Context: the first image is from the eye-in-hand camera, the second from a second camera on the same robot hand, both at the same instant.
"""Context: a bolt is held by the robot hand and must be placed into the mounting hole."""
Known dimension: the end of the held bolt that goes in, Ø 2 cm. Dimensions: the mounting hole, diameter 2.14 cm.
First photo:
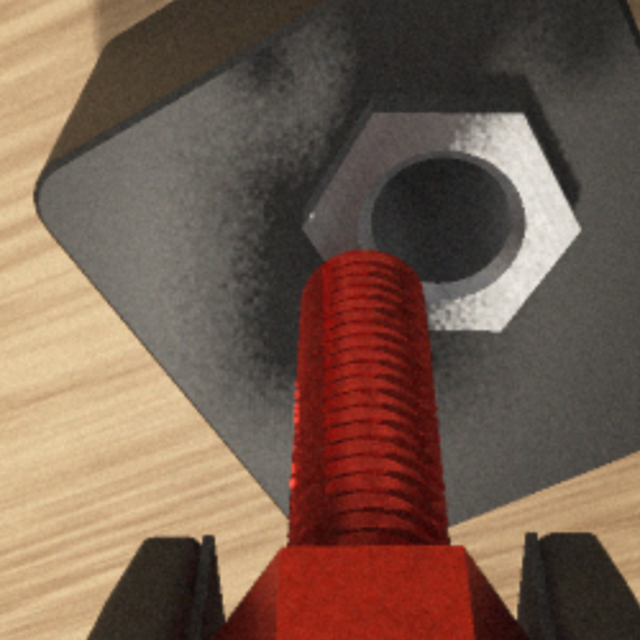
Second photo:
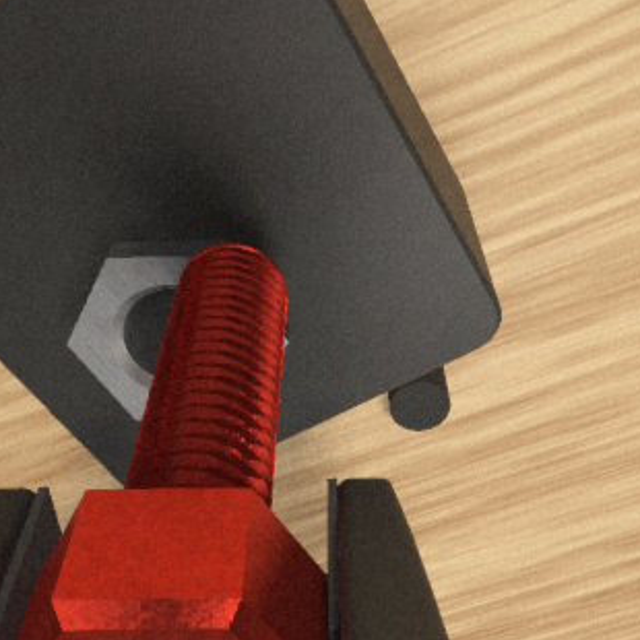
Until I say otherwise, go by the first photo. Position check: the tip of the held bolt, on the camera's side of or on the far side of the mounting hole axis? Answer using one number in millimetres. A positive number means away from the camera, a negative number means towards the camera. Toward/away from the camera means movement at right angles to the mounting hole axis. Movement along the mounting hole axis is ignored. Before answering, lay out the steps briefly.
The first photo: tip at [363, 301], mounting hole at [441, 229]
The second photo: tip at [233, 289], mounting hole at [177, 343]
Let g be the gap along the axis, d the offset away from the first photo's camera, and s the offset to the right in the first photo
s ≈ -12.6 mm
In the first photo it looks 9.5 mm out along the axis: 0.48 g + 0.88 d + 0.07 s = 9.5
In the second photo it looks -11.9 mm out along the axis: 0.56 g - 0.77 d + 0.31 s = -11.9
Solving: g = 1.1 mm, d = 11.2 mm
Answer: 11.2
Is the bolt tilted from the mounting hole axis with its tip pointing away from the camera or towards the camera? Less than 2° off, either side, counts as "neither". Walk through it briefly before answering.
Tip at [363, 301]
50 mm back along its center line: [368, 518]
If it were straight, that would be at [364, 519]
The difference has a component of 1.3 px towards the camera
At about 6.0 px/mm, that's 1.3 / 6.0 = 0.2 mm
Its rear end leans asin(0.2 / 50) = 0° that way
Answer: neither
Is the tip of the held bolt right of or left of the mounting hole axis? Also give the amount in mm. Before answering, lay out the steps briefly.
Tip at [363, 301], mounting hole at [441, 229]
Gap along the axis ≈ 1.1 mm
Pushed straight in, it lands at [363, 297]
Its miss has a component of 81.9 px left
Scale that way ≈ 6.47 px/mm
Offset = 81.9 / 6.47 = 12.7 mm
Answer: left, 12.7 mm
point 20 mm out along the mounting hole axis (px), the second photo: [163, 406]
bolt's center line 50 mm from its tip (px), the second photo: [203, 470]
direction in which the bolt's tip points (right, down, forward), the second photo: [-0.01, -0.61, 0.79]
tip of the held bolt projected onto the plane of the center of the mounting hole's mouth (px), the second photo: [234, 286]
